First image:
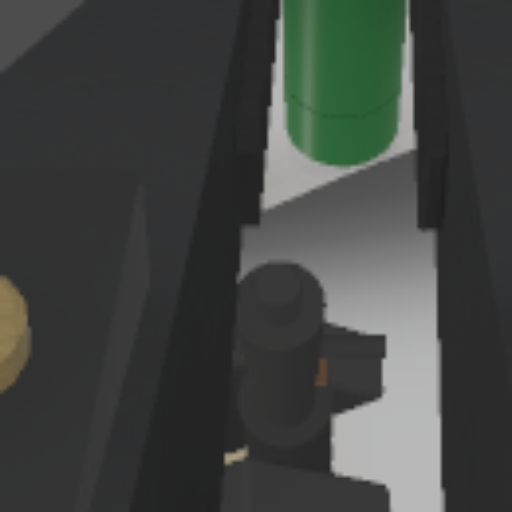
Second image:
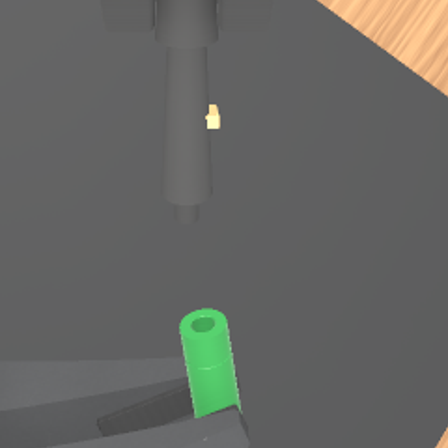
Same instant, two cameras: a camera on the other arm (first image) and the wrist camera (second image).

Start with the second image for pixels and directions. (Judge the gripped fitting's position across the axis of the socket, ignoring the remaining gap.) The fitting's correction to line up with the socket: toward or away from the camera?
Away

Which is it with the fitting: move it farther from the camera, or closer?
Move it farther from the camera, 5 mm.

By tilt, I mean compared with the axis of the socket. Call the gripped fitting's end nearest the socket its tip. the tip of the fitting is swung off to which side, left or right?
left

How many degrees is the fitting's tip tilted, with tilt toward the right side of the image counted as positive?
-8°

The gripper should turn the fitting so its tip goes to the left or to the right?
So the tip goes to the right.
